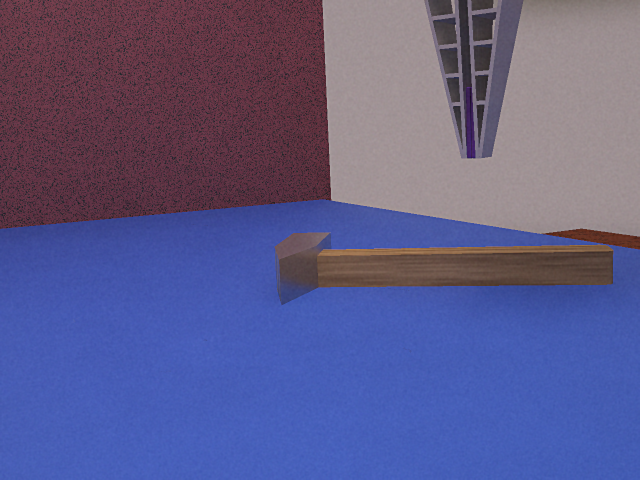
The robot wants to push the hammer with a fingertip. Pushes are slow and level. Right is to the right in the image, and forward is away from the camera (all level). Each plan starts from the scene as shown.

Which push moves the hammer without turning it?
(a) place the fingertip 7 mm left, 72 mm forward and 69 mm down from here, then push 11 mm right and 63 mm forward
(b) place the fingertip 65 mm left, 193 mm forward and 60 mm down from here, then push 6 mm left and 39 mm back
(b)

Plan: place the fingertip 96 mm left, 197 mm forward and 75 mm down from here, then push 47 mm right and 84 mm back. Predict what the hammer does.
It slides, and turns clockwise by about 30° (seen from above).

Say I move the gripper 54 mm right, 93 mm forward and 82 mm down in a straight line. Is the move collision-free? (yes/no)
no

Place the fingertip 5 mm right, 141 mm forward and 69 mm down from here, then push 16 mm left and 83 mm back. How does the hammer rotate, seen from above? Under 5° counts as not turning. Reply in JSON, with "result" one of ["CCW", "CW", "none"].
{"result": "CW"}

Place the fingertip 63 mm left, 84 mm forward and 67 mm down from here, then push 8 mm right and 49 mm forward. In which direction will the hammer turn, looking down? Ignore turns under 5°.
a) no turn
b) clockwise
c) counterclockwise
c

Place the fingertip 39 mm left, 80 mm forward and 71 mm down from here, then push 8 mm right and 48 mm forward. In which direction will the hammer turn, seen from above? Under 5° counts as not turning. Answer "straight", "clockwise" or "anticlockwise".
anticlockwise

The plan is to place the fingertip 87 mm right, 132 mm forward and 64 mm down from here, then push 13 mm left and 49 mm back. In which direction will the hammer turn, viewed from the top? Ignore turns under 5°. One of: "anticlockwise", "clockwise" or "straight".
clockwise

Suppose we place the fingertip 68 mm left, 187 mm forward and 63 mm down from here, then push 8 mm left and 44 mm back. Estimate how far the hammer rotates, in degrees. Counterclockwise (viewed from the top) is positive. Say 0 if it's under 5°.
0

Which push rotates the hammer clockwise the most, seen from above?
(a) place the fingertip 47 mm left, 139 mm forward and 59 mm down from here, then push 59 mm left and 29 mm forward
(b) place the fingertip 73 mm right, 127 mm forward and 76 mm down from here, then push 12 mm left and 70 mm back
(b)
